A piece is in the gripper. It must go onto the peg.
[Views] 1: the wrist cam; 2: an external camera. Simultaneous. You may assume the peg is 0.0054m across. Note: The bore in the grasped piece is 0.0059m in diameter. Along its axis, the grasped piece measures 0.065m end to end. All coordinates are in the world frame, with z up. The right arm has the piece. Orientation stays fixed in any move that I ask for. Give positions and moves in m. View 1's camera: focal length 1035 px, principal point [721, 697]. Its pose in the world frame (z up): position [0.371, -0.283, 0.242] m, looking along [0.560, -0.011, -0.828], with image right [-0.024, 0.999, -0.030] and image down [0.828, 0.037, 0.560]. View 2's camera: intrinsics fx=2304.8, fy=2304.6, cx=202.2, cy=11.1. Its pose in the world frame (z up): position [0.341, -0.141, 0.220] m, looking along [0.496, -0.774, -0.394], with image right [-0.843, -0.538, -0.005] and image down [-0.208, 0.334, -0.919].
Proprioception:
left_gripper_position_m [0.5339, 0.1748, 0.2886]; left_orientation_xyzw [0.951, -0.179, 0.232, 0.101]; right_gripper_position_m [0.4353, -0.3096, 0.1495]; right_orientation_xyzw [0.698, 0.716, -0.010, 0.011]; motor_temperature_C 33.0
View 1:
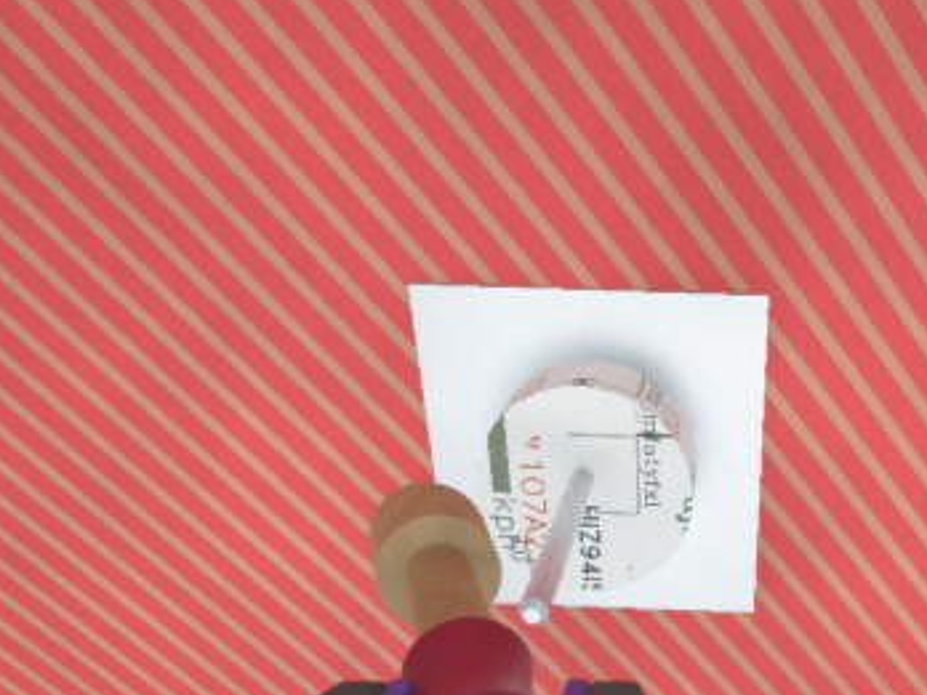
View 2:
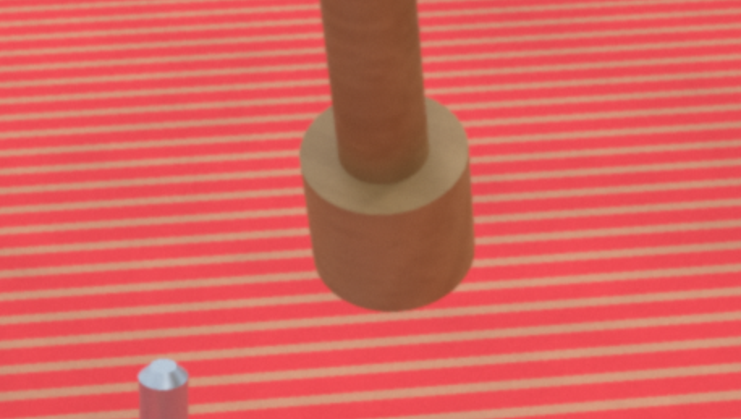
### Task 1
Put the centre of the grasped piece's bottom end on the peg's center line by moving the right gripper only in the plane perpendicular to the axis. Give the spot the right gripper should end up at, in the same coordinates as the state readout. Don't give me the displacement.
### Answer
[0.4573, -0.2987, 0.1495]
